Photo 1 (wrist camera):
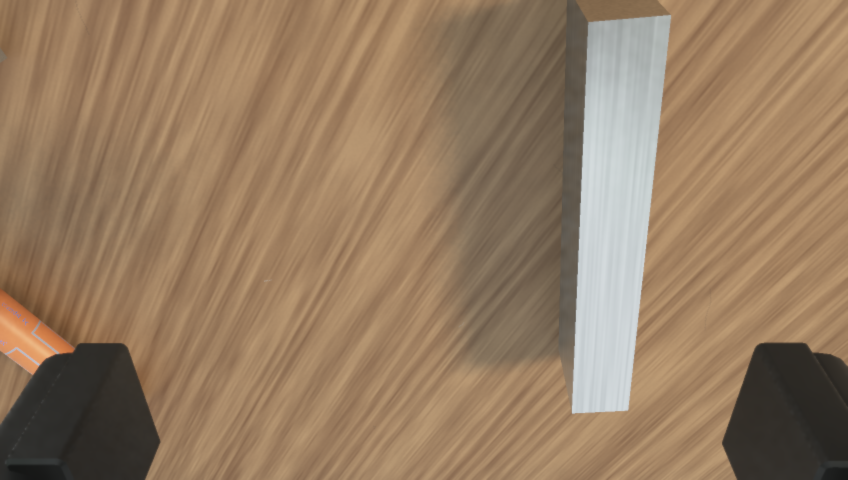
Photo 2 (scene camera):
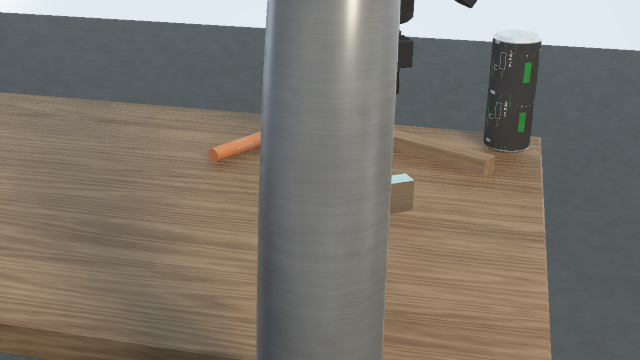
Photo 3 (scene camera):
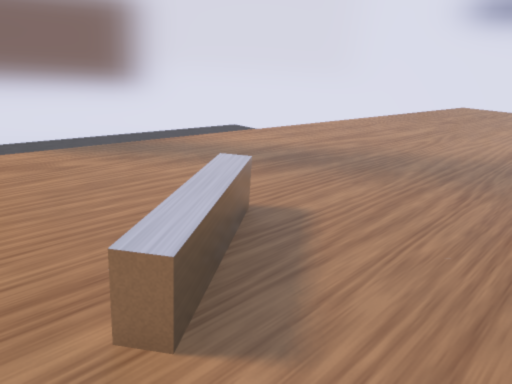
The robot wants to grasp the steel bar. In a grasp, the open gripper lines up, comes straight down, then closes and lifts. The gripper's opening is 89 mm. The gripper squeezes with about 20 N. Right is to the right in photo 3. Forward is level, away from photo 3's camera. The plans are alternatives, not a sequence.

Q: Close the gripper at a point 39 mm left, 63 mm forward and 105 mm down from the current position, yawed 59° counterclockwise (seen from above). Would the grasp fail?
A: No.

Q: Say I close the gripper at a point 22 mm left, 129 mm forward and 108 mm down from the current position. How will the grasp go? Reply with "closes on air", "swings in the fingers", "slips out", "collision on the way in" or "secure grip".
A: closes on air

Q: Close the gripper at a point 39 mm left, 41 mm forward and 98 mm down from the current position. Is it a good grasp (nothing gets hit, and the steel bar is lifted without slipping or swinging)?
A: Yes

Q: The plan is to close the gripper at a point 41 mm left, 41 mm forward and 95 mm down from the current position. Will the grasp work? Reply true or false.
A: true

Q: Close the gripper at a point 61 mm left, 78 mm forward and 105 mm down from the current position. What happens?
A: It's held firmly, and lifts cleanly.

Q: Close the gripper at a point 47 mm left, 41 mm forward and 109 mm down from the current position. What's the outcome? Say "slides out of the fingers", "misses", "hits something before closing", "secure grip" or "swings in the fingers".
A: secure grip

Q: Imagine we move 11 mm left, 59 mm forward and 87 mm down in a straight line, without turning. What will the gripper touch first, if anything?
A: Nothing

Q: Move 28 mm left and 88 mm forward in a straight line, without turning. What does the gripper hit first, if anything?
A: Nothing

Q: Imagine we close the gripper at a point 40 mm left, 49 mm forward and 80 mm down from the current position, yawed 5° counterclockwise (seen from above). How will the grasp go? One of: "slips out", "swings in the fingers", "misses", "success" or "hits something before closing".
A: misses

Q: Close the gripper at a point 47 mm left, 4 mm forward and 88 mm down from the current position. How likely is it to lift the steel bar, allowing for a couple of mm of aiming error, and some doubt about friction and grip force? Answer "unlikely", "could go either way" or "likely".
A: could go either way
